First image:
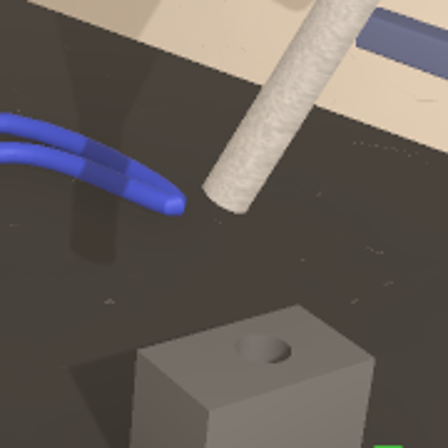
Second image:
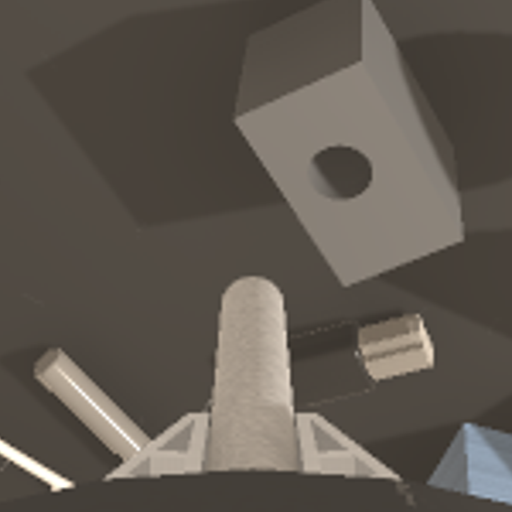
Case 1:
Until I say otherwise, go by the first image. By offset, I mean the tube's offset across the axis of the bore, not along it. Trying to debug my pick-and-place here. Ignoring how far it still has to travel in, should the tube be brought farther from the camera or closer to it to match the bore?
Closer
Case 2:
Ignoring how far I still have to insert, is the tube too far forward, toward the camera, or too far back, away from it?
It's too far back.
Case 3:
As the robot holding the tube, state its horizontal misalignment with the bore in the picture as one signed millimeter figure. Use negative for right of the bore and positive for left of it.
+11.6 mm
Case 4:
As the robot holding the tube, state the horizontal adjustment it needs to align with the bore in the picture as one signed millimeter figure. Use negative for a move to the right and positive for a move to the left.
-11.6 mm
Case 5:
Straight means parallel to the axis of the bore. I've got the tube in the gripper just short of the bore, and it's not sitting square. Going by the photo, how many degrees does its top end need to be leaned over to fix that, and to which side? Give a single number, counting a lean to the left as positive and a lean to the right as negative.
24.0°
